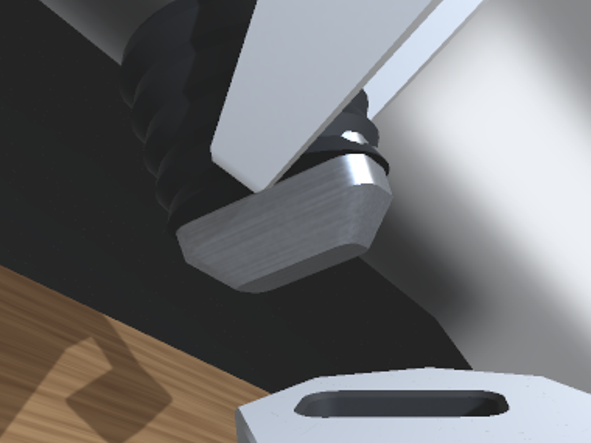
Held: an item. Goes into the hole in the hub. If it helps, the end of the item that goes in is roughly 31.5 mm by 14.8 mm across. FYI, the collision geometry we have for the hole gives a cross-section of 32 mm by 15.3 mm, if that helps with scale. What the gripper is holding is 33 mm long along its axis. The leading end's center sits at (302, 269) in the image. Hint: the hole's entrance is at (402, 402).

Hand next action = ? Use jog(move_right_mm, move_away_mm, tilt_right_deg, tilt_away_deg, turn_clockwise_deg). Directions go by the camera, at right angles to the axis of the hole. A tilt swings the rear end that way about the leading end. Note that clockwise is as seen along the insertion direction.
jog(14.6, -0.4, 16, -16, -13)

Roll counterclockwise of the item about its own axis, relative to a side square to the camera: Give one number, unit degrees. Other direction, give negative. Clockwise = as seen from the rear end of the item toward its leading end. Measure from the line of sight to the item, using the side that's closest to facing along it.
-22.4

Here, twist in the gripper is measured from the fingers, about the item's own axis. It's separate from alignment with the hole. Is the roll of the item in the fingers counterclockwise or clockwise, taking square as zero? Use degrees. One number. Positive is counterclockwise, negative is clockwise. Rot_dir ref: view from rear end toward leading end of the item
-9.1
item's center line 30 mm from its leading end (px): (237, 70)
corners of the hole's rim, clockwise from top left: (312, 392), (496, 391), (506, 414), (295, 416)
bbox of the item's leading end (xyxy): [237, 243, 368, 292]
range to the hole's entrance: 10.6 cm
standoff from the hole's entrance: 21 mm
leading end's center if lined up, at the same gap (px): (400, 268)
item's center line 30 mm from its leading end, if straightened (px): (287, 40)
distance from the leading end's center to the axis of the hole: 15 mm
